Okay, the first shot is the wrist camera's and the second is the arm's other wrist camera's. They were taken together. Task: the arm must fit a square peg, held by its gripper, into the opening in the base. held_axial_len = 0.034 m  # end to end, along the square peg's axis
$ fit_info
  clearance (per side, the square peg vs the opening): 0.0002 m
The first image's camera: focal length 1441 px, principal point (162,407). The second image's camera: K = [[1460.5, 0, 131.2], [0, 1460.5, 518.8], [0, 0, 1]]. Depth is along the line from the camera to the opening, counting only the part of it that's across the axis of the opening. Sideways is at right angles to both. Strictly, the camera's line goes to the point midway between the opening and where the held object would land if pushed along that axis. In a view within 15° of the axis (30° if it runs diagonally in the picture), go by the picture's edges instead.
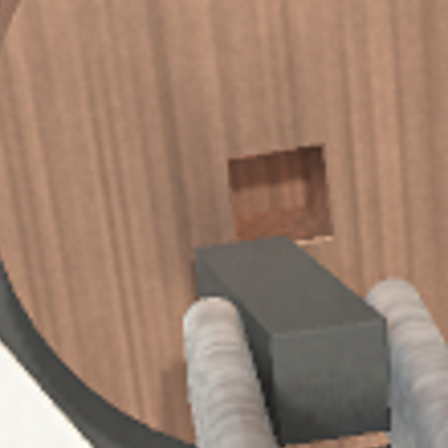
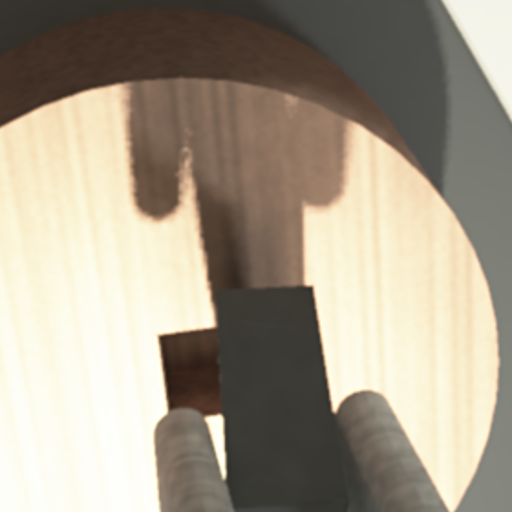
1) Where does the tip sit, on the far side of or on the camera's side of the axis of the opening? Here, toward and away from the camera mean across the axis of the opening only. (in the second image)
Camera's side
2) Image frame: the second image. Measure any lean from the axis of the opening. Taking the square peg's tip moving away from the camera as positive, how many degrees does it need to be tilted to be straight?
6°
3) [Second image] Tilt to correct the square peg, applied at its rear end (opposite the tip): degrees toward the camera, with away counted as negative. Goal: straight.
6°
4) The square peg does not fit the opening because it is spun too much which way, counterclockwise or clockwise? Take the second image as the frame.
clockwise
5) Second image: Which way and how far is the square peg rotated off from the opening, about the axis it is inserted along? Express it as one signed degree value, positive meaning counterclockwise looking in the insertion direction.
-3°
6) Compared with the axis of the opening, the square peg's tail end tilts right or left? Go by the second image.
Left
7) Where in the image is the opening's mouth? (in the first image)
(280,199)
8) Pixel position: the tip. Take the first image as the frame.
(243,286)
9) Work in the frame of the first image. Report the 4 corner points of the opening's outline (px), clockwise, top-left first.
(228,161), (323,145), (331,236), (239,252)
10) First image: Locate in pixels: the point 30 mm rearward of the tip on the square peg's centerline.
(319,369)
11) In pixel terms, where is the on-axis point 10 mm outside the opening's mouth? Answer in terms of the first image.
(298,230)
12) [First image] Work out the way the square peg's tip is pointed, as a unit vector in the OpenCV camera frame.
[-0.16, -0.31, 0.94]
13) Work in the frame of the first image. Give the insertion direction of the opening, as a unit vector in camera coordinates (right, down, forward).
[-0.10, -0.43, 0.90]
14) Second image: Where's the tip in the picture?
(265,328)
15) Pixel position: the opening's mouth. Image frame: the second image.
(211,372)
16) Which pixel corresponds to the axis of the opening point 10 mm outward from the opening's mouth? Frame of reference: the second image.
(220,416)
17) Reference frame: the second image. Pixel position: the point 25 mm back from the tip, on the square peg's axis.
(281,481)
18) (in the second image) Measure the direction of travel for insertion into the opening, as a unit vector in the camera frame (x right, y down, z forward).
[-0.04, -0.52, 0.85]
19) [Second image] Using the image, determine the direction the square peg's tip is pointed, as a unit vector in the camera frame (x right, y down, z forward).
[0.02, -0.62, 0.78]
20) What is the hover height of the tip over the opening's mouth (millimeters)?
5 mm
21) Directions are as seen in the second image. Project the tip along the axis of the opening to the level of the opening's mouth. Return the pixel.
(258,306)
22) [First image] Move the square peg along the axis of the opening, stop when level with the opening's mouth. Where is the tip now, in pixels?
(235,268)
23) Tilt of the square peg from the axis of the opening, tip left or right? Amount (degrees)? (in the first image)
Left, 6°
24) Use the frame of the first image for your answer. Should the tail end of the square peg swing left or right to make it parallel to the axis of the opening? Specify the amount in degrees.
Left, 6°
